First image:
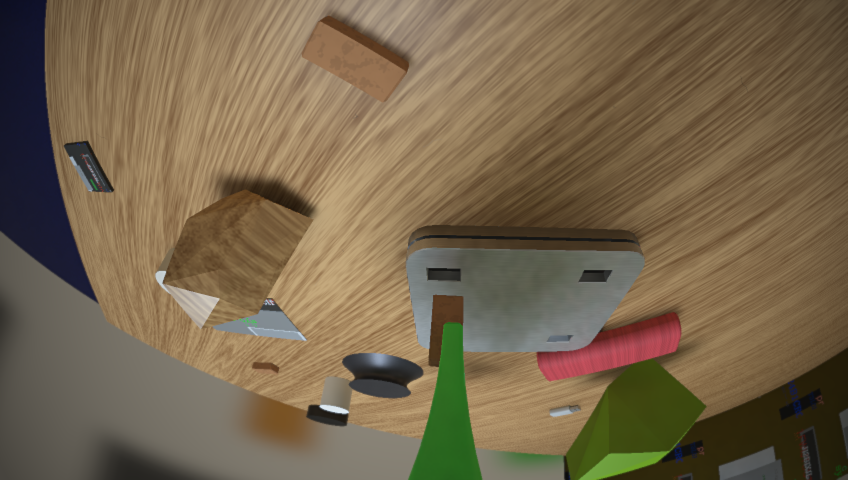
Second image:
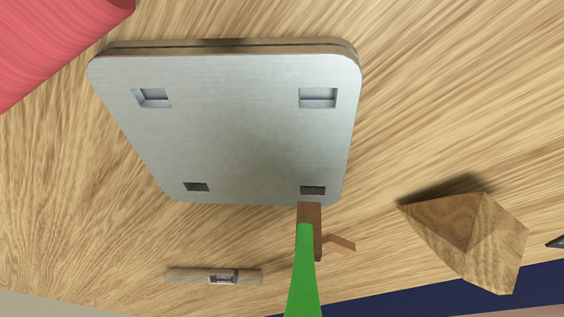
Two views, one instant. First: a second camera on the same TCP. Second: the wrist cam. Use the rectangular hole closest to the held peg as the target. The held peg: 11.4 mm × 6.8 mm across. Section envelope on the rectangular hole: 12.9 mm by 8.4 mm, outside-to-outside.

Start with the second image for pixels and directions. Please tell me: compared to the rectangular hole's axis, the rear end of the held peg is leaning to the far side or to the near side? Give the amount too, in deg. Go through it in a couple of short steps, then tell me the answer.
Tip at [308, 204]
10 mm back along its center line: [308, 223]
If it were straight, that would be at [308, 223]
The difference has a component of 0.0 px to the far side
At about 1.03 px/mm, that's 0.0 / 1.03 = 0.0 mm
Its rear end leans asin(0.0 / 10) = 0° that way
Answer: 0°
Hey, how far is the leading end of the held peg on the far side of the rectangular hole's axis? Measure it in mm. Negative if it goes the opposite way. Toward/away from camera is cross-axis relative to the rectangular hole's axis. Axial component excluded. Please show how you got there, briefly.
The second image: tip at [308, 204], rectangular hole at [312, 191]
The first image: tip at [448, 299], rectangular hole at [443, 275]
Let g be the gap along the axis, d the offset away from the second image's camera, and s the offset to the right in the second image
s ≈ -2.0 mm
In the second image it looks 6.6 mm out along the axis: 0.82 g + 0.57 d = 6.6
In the first image it looks 9.1 mm out along the axis: 0.81 g - 0.58 d + 0.04 s = 9.1
Solving: g = 9.7 mm, d = -2.3 mm
Answer: -2.3
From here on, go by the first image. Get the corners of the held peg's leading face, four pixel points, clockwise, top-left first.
[435, 294], [461, 295], [460, 303], [435, 302]
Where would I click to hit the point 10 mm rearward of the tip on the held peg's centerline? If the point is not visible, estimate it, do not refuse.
[447, 322]
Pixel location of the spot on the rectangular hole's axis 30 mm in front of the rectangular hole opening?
[439, 345]
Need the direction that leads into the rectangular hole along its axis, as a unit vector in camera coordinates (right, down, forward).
[0.08, -0.75, 0.66]
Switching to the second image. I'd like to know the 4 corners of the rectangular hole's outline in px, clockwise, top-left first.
[300, 186], [325, 186], [324, 196], [300, 195]
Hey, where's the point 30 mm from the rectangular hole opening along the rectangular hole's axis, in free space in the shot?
[312, 246]
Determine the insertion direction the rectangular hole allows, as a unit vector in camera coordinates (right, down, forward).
[0.08, -0.75, 0.66]
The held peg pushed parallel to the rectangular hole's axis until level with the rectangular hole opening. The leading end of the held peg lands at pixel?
[308, 188]
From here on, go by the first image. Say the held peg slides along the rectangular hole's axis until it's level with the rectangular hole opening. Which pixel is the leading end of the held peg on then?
[449, 278]
